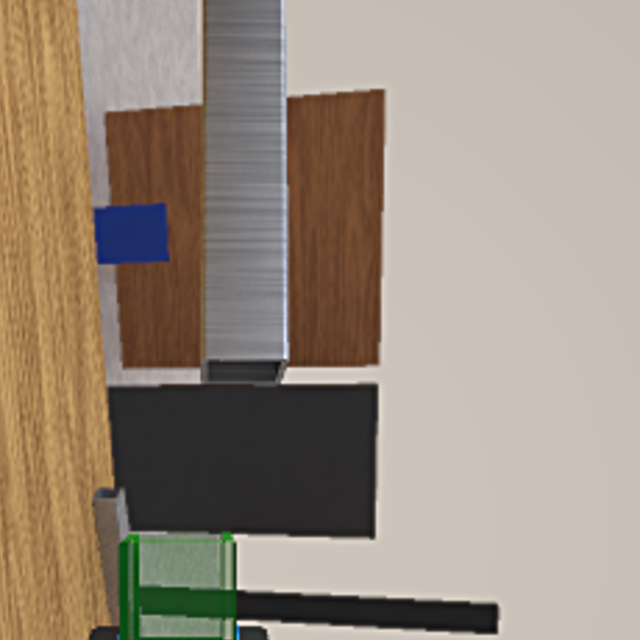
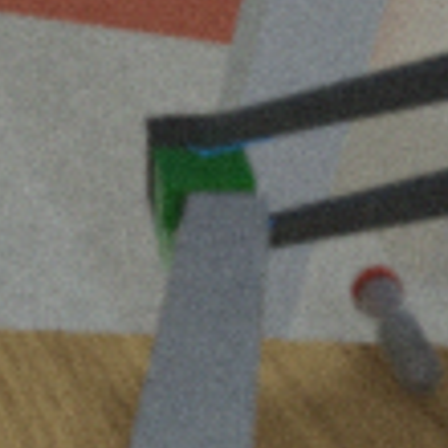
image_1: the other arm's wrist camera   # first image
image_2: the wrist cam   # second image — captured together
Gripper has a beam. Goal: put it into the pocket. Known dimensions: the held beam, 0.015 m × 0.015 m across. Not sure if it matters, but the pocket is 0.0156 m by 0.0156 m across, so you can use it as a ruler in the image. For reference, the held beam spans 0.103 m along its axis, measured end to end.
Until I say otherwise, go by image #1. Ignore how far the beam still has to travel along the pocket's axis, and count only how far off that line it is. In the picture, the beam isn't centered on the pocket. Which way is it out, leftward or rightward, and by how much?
Rightward, 11.4 mm
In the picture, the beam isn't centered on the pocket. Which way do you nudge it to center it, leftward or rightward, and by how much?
Leftward, 11.4 mm
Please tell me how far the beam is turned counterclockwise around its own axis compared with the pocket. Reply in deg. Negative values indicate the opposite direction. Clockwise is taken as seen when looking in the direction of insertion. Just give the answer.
+1
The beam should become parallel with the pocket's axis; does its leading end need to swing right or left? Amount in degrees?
0°
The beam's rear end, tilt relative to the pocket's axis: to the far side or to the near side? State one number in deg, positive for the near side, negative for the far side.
-11
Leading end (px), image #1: [242, 372]
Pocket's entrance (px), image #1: [179, 536]
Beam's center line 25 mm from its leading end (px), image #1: [242, 239]
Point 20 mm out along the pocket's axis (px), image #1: [178, 424]
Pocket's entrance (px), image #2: [209, 226]
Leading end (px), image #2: [227, 232]
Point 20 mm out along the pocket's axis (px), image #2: [222, 266]
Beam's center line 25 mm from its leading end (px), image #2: [219, 290]
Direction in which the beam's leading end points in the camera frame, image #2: [0.10, -0.51, 0.85]
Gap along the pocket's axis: 29.3 mm
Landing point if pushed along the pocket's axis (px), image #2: [208, 175]
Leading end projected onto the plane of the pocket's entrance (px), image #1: [242, 536]
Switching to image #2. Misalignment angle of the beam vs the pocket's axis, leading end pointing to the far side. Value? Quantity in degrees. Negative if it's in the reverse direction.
+4
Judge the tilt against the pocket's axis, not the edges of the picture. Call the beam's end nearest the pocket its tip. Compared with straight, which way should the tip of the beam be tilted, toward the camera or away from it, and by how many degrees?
Toward the camera, 4°
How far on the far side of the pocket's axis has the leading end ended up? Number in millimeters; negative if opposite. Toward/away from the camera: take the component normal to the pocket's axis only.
-11.0
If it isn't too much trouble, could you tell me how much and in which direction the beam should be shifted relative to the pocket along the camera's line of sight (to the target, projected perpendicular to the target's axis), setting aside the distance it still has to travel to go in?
11.0 mm away from the camera
